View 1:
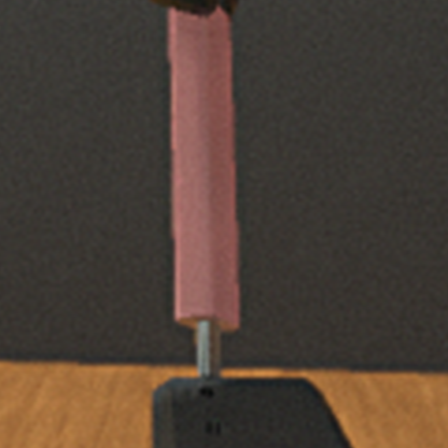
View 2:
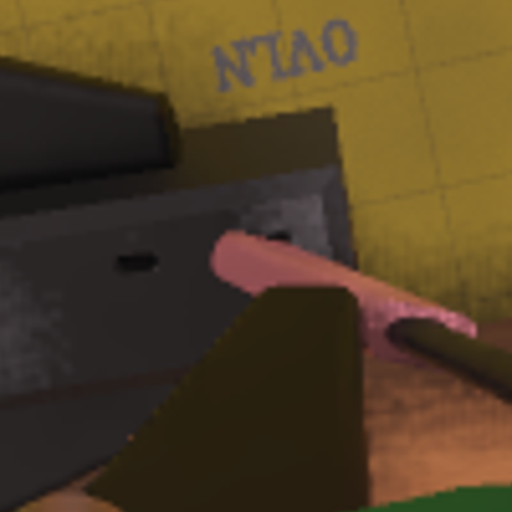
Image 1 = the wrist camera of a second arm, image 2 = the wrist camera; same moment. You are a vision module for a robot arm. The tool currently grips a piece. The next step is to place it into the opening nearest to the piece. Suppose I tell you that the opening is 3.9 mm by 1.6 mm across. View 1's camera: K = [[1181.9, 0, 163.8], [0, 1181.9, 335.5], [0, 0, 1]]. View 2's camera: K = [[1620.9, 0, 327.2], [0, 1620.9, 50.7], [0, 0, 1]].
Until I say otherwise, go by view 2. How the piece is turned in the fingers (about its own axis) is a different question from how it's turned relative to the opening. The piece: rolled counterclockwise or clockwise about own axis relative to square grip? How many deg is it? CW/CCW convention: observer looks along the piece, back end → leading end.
Unclear from this view: probably between 40° clockwise and 11° clockwise. A closer look or another angle would help.

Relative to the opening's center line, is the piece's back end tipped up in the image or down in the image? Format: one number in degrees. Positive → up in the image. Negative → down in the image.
4

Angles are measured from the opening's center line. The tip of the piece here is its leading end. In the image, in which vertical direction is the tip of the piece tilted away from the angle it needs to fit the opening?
Down

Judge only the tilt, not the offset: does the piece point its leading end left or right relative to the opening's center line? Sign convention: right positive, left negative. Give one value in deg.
-22

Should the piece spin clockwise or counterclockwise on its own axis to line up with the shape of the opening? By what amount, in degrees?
Can't tell exactly from this view: probably between 16° counterclockwise and 46° counterclockwise. A closer look or another angle would help.

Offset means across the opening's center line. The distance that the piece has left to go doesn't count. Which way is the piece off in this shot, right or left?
It's off to the left.

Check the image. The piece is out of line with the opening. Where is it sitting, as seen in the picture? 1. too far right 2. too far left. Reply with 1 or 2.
2
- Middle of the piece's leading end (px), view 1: [209, 377]
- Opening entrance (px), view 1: [207, 391]
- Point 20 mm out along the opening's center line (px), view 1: [209, 178]
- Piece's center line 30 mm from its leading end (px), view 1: [201, 69]
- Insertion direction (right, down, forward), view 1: [0.00, 0.98, 0.21]
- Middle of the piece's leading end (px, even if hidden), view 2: [238, 252]
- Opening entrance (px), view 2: [268, 242]
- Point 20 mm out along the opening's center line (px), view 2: [261, 305]
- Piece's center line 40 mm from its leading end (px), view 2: [449, 350]
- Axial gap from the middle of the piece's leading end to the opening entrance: 2.0 mm
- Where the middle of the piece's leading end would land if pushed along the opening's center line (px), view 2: [239, 247]
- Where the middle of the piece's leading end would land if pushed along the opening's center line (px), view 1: [209, 398]

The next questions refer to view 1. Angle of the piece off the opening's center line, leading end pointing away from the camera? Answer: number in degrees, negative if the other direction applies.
-23

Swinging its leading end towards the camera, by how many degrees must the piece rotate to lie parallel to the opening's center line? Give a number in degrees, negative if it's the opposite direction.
-23
